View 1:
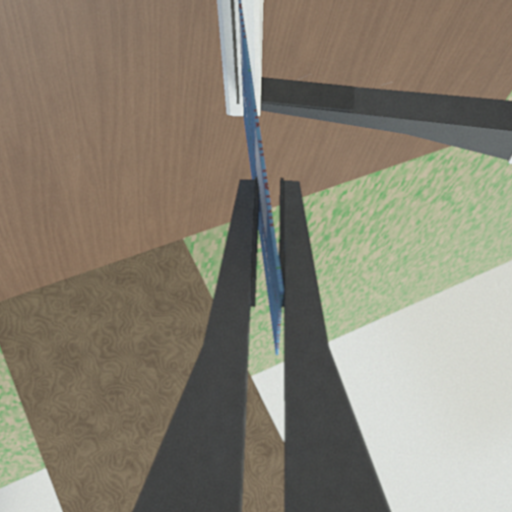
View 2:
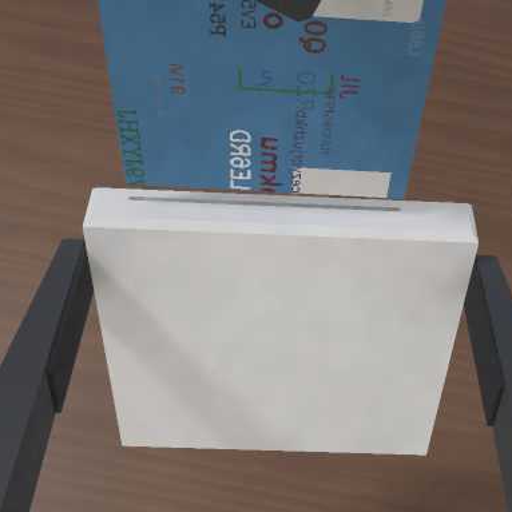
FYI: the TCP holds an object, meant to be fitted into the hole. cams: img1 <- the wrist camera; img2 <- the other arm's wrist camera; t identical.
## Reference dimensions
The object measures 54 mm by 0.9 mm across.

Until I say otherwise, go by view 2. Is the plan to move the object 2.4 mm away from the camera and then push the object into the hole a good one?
Not yet. Swing the object's rear end 8° away from the camera, pivoting on its tip. Then make that move, and slide it straight in.

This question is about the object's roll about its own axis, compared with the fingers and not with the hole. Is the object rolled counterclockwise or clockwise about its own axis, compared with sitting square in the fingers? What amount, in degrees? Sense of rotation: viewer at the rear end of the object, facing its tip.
0°

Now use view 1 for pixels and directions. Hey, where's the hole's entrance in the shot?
x=235, y=51

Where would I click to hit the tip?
x=242, y=64

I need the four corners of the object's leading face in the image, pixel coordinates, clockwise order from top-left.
x=237, y=1, x=241, y=1, x=245, y=114, x=243, y=114

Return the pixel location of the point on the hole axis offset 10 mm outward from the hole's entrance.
x=234, y=78

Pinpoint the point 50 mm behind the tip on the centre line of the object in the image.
x=262, y=207

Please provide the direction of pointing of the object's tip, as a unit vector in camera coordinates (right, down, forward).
[-0.15, -0.92, 0.35]

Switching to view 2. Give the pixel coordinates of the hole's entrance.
x=265, y=203

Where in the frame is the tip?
x=266, y=190

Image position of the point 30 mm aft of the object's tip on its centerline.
x=270, y=60

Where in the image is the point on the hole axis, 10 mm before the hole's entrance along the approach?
x=266, y=161

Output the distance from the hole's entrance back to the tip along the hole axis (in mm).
5.1 mm

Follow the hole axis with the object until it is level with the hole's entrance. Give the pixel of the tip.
x=266, y=211

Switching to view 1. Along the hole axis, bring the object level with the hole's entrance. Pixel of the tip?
x=242, y=51
